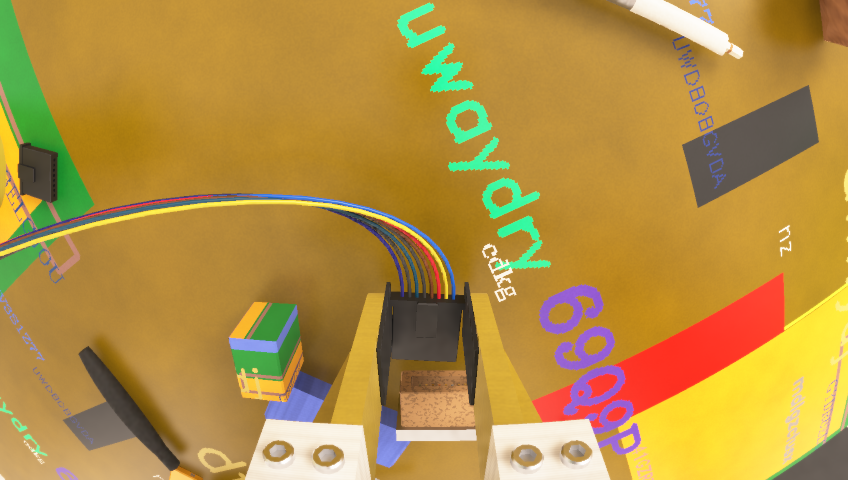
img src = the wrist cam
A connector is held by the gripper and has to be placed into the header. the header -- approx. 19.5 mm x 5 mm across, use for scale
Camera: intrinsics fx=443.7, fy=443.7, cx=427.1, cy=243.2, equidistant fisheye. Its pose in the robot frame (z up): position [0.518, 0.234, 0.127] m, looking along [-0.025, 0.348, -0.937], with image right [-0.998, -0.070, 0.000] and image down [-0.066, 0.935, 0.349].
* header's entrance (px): [442, 380]
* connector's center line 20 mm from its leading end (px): [427, 297]
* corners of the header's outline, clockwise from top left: [411, 376], [473, 375], [475, 385], [410, 385]
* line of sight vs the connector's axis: 54 degrees
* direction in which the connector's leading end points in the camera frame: [-0.06, 0.93, 0.36]
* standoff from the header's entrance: 9.2 mm
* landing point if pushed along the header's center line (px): [424, 381]
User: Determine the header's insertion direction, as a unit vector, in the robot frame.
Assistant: [-0.07, 1.00, 0.00]
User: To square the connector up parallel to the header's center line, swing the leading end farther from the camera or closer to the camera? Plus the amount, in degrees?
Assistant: closer, 1 degree
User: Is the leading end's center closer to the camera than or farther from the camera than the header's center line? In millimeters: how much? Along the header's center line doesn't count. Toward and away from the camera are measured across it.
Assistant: closer, 0.2 mm
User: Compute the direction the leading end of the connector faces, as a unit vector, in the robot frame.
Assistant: [-0.01, 1.00, -0.01]
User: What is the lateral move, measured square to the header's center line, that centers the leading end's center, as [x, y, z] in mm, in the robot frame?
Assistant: [-5.7, -0.4, -0.1]
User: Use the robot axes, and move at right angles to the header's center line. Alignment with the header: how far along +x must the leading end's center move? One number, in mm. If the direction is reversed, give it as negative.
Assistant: -5.7
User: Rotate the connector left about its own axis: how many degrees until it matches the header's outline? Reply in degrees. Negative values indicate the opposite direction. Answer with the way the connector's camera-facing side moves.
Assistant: 0
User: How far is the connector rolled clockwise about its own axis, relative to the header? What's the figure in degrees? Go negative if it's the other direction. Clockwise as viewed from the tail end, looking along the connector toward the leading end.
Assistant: 0
